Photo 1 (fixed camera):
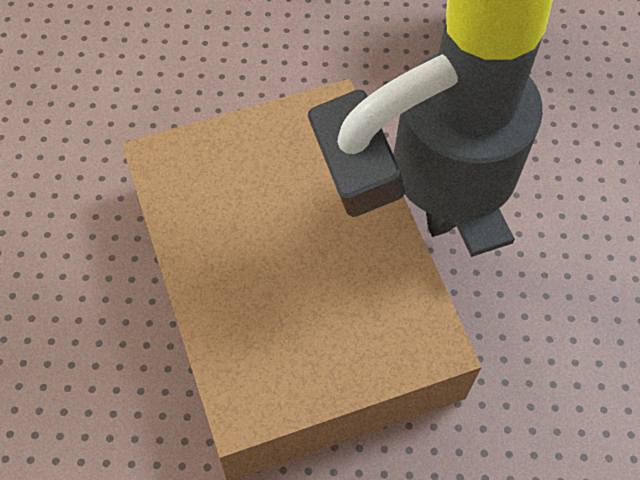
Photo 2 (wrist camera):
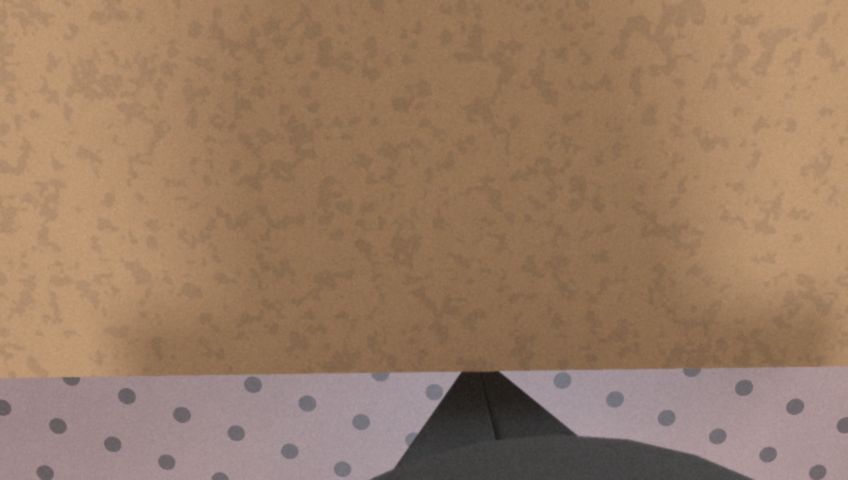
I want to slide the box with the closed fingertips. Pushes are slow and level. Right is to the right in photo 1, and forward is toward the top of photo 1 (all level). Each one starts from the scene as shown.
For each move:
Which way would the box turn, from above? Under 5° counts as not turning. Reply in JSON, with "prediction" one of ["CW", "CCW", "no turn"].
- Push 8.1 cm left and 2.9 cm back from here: {"prediction": "no turn"}
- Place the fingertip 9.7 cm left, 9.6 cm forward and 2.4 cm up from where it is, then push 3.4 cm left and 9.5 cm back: {"prediction": "CCW"}
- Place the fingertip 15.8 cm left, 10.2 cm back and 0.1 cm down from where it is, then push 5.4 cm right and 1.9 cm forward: {"prediction": "CCW"}
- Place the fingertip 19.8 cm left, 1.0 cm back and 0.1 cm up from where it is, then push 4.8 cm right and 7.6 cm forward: {"prediction": "CW"}
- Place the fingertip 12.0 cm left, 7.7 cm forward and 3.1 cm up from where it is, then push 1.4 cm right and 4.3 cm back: {"prediction": "no turn"}
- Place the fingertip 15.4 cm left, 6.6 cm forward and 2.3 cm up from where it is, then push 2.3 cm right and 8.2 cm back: {"prediction": "CCW"}
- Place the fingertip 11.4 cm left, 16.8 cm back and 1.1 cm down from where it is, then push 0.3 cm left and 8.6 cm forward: {"prediction": "CW"}
